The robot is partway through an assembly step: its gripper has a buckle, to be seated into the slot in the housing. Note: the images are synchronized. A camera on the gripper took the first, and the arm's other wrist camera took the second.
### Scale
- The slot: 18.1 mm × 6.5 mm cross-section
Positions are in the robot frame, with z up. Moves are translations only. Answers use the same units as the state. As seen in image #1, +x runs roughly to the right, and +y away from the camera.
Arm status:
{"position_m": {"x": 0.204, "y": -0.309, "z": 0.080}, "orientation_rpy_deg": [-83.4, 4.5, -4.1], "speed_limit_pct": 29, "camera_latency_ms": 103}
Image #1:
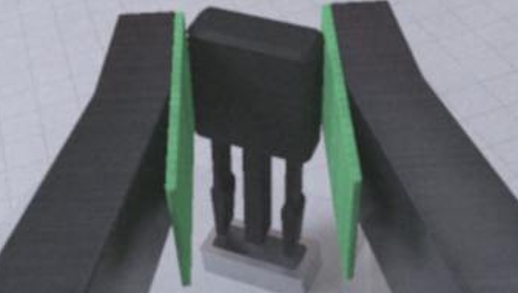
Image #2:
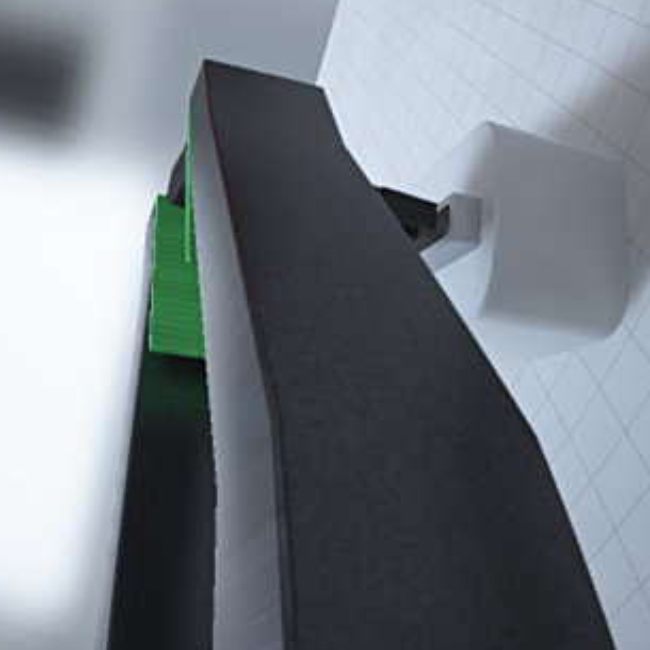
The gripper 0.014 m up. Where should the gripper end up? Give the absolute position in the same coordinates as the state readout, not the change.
{"x": 0.204, "y": -0.309, "z": 0.094}
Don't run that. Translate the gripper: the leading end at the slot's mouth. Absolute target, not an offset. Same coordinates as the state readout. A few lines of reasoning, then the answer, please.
Now at {"x": 0.204, "y": -0.309, "z": 0.080}
Move by {"x": 0.000, "y": 0.000, "z": -0.003}
x: 0.204 + 0.000 = 0.204
y: -0.309 + 0.000 = -0.309
z: 0.080 - 0.003 = 0.077
So: {"x": 0.204, "y": -0.309, "z": 0.077}
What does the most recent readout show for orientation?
[-83.4, 4.5, -4.1]
